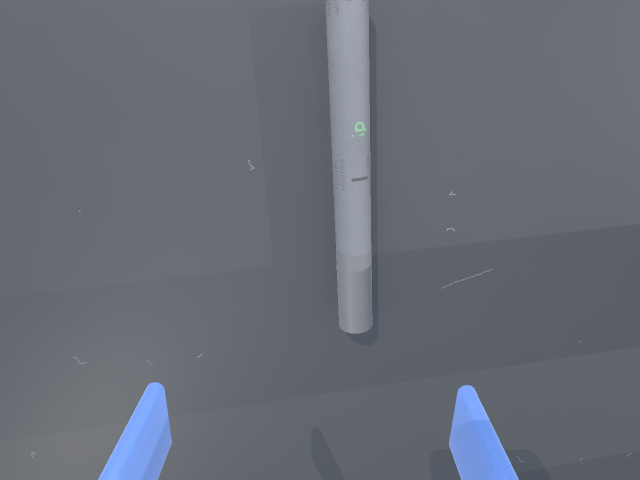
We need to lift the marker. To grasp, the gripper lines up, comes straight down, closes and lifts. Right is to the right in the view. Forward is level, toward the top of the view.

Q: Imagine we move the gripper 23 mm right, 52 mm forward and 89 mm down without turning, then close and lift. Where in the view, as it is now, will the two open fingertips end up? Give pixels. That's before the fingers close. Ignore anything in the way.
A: (274, 162) and (460, 165)

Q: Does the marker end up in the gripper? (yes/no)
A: yes
